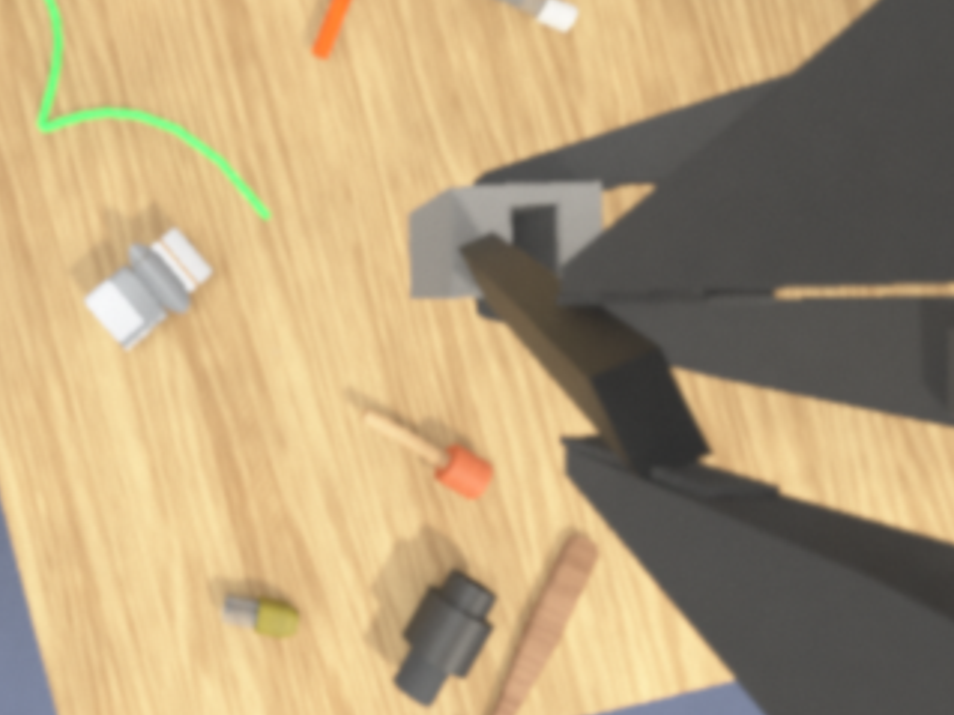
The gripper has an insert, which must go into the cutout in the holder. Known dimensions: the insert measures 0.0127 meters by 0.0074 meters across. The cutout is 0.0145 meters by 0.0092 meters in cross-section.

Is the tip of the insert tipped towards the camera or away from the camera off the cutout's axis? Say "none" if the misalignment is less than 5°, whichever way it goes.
Away
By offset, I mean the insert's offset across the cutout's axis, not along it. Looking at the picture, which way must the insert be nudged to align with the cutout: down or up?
Up
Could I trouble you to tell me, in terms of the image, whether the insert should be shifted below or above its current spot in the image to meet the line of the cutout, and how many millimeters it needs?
Above, 4 mm
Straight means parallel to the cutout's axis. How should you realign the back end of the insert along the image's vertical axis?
Tilt it up
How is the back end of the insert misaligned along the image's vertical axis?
Tilted down
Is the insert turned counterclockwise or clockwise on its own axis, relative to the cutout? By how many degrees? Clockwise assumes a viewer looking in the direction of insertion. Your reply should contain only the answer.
27° counterclockwise
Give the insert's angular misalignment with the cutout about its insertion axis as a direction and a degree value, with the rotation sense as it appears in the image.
anticlockwise 27 deg
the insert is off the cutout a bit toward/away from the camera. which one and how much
toward, 11 mm
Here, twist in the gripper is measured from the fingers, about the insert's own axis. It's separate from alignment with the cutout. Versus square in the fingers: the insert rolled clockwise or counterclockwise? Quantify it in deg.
27° counterclockwise
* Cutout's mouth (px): (534, 238)
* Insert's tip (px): (488, 266)
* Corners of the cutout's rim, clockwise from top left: (511, 204), (557, 202), (558, 272), (512, 273)
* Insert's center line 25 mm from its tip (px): (516, 291)
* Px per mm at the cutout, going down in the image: 4.8
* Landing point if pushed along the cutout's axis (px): (483, 267)
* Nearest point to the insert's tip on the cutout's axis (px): (541, 236)
